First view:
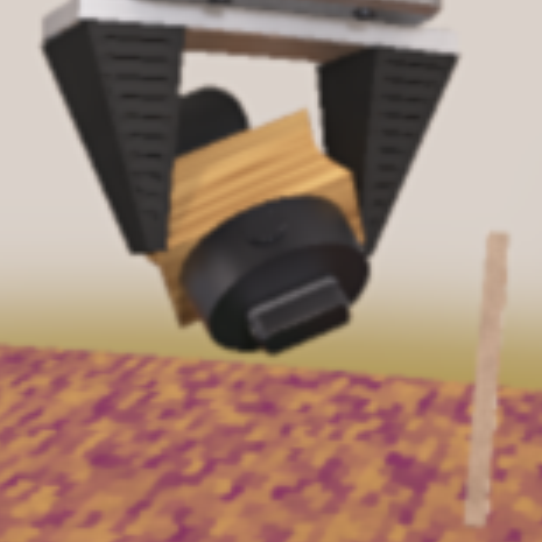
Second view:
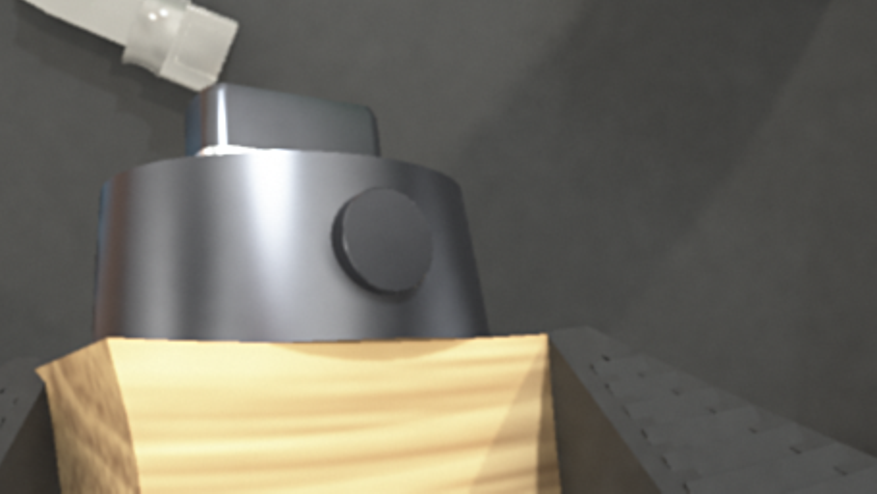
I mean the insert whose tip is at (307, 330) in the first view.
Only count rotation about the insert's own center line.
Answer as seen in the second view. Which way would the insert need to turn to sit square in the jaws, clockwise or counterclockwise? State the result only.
Counterclockwise

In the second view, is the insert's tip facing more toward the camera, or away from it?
Away
